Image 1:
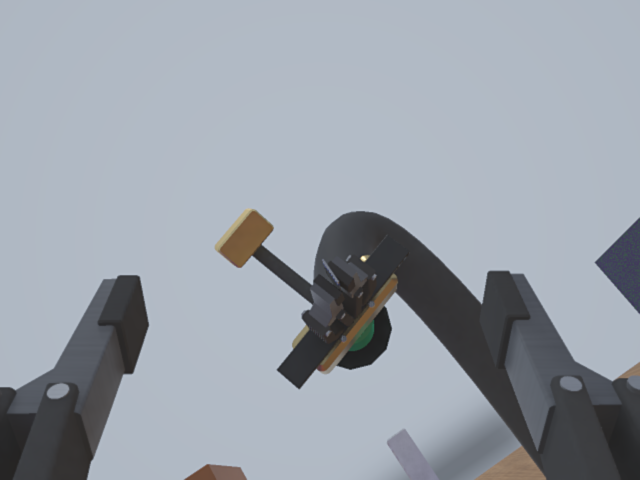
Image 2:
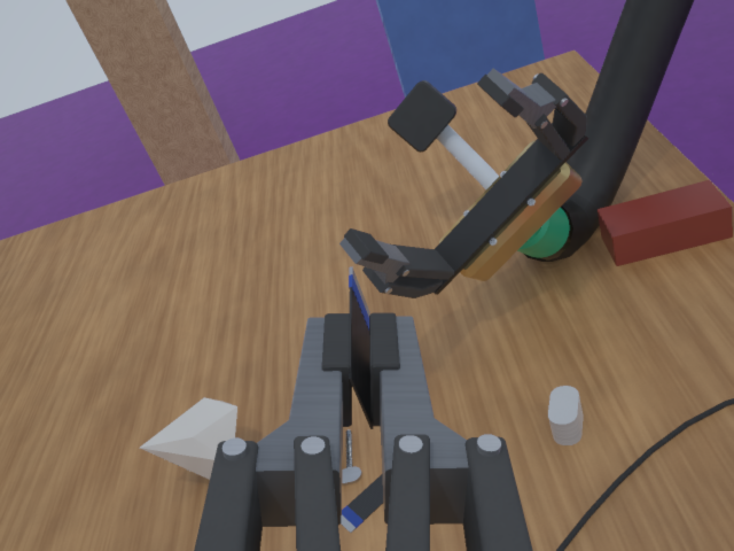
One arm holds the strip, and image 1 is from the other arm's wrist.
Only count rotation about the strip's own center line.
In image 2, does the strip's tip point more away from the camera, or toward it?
away
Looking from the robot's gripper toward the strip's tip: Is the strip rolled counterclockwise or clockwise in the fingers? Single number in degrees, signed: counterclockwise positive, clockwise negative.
17
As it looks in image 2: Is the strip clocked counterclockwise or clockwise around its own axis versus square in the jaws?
counterclockwise
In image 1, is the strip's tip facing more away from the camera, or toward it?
toward
